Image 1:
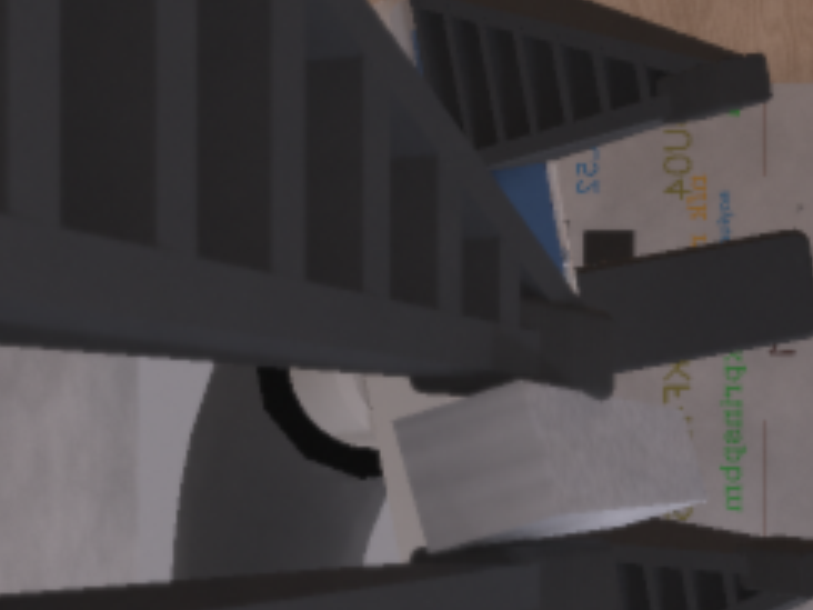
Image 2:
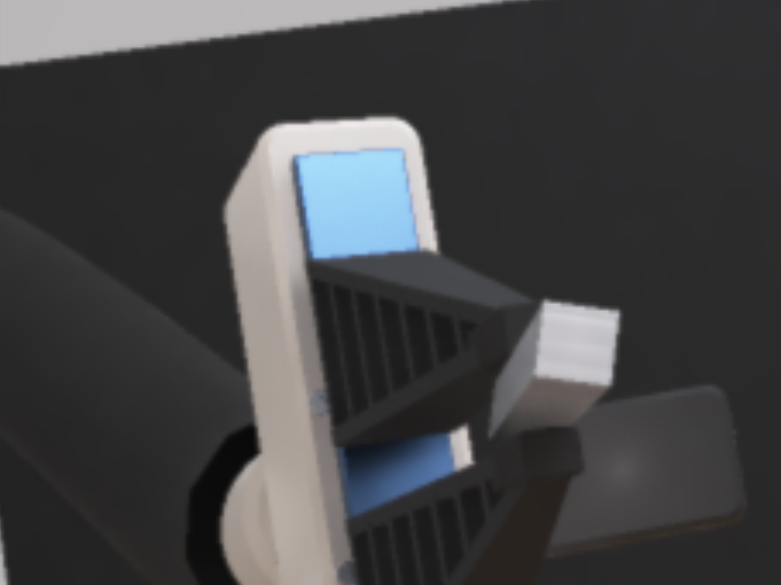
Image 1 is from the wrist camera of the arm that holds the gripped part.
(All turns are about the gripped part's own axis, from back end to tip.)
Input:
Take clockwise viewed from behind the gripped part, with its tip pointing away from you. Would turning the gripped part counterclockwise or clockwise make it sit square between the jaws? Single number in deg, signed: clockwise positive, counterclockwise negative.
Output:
16
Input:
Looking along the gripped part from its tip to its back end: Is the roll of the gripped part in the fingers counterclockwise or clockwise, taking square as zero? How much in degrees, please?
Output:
Clockwise, 16°
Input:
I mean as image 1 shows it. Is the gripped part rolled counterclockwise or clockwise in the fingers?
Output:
Counterclockwise
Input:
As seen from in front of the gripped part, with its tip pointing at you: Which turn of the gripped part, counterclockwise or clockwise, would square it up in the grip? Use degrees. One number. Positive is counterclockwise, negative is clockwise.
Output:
16
